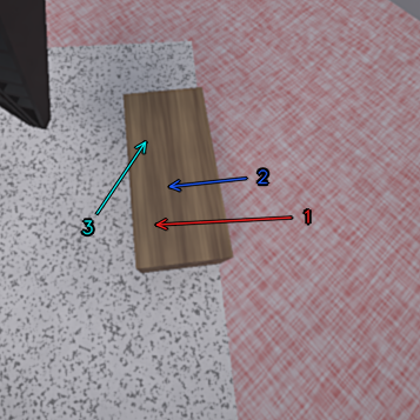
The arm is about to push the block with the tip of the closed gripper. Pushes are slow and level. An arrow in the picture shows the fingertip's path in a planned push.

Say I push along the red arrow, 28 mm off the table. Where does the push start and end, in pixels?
From (291, 217) to (156, 224)

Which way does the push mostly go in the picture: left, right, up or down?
left

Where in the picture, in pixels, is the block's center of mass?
(171, 179)

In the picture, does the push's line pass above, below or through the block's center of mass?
Below it

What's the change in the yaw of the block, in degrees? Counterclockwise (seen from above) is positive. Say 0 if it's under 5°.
-38
